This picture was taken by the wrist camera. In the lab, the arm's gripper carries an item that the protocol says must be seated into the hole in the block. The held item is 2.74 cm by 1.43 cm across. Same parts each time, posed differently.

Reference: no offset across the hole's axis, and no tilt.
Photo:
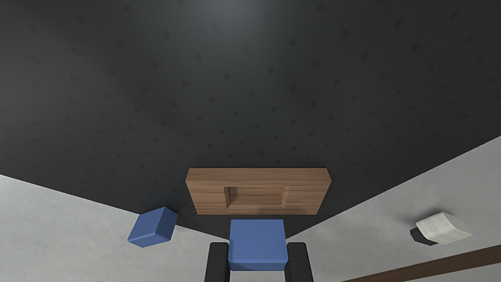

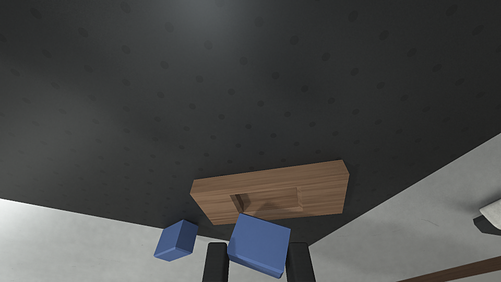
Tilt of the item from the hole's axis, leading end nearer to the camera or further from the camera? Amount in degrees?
Nearer, 3°
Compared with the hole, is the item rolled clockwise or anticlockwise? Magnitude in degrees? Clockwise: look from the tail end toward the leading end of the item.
Clockwise, 12°
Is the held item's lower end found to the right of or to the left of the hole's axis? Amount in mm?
Left, 3 mm
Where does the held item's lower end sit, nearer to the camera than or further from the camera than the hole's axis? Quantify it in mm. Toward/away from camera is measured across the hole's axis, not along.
Further, 5 mm
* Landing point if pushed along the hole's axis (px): (263, 208)

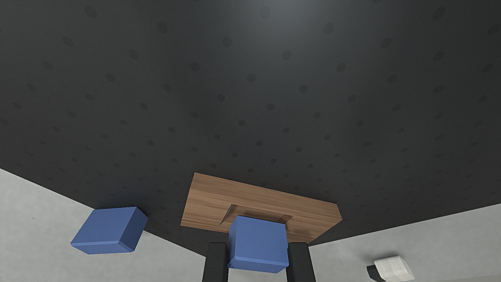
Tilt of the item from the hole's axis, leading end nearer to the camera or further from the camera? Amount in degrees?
0°
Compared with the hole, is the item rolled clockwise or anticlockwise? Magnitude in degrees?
0°
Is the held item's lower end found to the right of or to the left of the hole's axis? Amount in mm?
Left, 1 mm
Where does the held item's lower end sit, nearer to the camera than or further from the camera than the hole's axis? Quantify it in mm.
Further, 2 mm
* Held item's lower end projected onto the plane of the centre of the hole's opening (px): (256, 223)

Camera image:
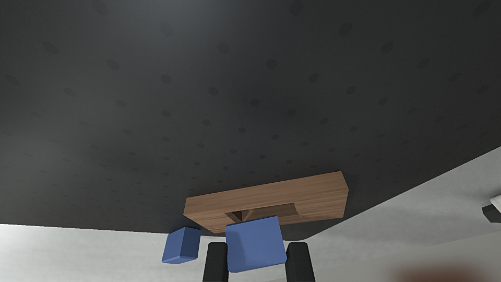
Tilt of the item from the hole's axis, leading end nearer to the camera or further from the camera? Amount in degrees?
Nearer, 4°
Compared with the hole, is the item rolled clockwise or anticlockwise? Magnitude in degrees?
Clockwise, 8°
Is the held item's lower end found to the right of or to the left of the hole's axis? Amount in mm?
Left, 7 mm
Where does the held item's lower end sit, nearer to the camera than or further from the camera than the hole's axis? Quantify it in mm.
Further, 1 mm
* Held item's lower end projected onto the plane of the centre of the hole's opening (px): (252, 217)

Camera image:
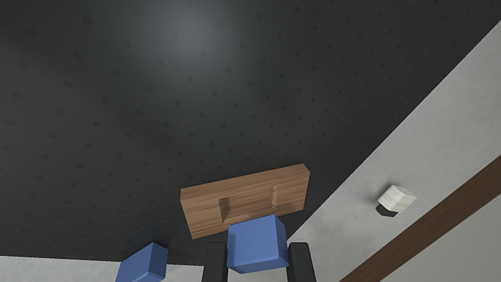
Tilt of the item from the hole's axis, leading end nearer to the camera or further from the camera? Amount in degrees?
Nearer, 6°
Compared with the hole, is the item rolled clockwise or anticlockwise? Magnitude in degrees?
Anticlockwise, 28°
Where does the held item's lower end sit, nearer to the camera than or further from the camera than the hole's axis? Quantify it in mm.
Nearer, 7 mm
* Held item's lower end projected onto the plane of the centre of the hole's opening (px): (247, 199)

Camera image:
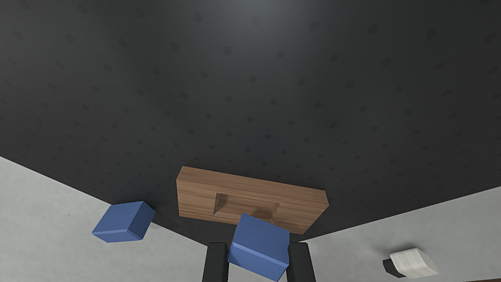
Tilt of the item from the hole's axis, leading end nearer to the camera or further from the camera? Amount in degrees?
Further, 17°
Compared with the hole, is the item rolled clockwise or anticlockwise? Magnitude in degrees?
Clockwise, 3°
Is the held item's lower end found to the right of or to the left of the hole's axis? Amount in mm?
Right, 9 mm
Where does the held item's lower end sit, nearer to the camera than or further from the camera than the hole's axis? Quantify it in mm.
Further, 5 mm
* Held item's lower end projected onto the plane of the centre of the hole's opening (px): (262, 215)

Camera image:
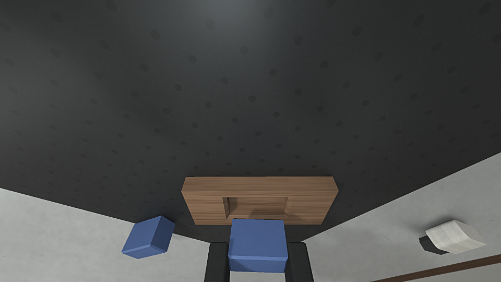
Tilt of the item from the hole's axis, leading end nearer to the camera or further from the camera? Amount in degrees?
Further, 8°
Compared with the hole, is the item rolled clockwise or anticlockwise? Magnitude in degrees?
0°
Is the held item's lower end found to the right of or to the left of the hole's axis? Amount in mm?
0 mm
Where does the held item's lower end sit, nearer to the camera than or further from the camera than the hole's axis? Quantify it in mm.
Further, 4 mm
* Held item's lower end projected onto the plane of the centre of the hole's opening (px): (257, 212)
